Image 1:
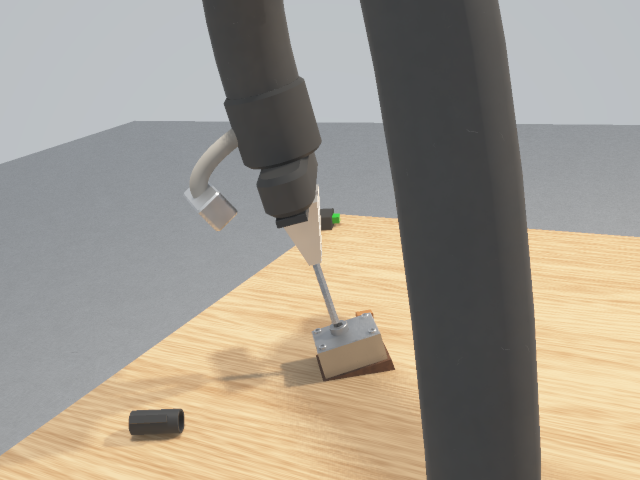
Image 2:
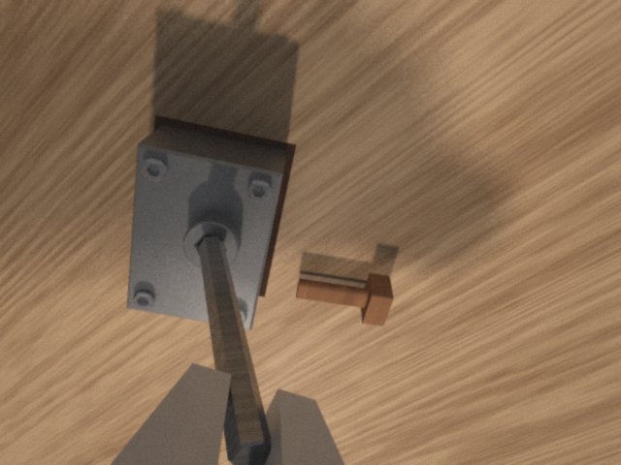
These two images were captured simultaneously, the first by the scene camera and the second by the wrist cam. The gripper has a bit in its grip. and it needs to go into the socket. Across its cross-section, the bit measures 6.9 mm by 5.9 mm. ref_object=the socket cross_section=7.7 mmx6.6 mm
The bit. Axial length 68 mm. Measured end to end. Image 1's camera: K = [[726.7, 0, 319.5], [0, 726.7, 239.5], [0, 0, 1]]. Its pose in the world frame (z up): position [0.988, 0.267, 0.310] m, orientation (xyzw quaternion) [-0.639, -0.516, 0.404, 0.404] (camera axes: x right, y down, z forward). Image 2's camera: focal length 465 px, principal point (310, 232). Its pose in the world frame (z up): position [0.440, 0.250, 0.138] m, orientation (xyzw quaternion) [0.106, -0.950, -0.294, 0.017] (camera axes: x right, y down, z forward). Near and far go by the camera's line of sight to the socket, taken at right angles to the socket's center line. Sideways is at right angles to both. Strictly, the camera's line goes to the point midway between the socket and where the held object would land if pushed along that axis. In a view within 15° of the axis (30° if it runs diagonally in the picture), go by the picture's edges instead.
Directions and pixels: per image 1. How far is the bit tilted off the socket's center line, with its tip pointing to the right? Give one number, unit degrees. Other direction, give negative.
1

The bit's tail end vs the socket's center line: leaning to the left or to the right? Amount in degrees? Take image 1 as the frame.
Left, 1°

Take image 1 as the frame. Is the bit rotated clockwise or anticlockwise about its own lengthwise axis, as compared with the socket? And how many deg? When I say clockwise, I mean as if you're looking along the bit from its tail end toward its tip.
Anticlockwise, 7°

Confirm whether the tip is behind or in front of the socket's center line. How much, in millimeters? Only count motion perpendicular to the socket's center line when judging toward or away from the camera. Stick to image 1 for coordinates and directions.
Behind, 0.4 mm

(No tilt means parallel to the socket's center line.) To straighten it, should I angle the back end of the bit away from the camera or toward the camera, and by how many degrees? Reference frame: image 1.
Toward the camera, 15 degrees
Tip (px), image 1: (335, 323)
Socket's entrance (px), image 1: (337, 324)
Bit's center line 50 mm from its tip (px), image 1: (316, 266)
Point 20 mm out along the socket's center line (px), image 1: (331, 303)
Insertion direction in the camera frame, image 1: [0.27, 0.89, 0.36]
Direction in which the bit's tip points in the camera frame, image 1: [0.32, 0.94, 0.10]
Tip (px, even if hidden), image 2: (211, 246)
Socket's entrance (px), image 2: (210, 247)
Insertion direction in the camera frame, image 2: [-0.01, -0.41, 0.91]
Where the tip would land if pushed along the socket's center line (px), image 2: (212, 243)
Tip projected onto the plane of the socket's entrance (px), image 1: (336, 325)

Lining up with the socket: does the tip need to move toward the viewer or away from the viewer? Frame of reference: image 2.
Away

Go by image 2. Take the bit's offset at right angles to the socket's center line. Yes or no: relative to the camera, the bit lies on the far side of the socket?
No
